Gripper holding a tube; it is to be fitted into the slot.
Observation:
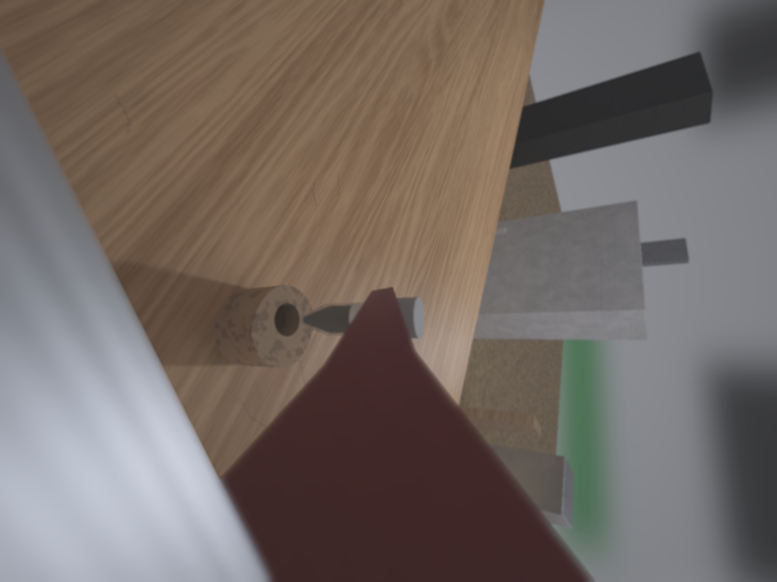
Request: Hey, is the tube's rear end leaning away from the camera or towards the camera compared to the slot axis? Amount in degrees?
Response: 13.7° away

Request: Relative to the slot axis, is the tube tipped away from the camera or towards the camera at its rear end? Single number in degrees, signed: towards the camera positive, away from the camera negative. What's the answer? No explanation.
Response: -13.7

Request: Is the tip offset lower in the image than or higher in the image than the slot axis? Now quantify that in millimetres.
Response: 0.2 mm lower

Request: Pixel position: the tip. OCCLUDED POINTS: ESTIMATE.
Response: [302, 319]

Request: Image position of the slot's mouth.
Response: [287, 319]

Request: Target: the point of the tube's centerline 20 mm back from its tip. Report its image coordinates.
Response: [363, 318]

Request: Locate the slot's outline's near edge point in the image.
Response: [274, 320]

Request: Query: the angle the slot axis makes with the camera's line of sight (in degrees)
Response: 42.0

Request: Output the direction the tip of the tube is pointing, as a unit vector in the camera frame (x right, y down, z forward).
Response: [-0.94, 0.04, 0.33]

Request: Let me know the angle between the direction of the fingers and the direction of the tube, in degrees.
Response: 73.0

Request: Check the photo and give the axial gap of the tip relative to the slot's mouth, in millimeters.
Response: 6.4

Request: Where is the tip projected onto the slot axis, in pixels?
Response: [302, 319]

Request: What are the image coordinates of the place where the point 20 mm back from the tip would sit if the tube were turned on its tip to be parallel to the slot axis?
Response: [354, 318]

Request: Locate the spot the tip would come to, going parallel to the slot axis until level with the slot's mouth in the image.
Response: [288, 320]
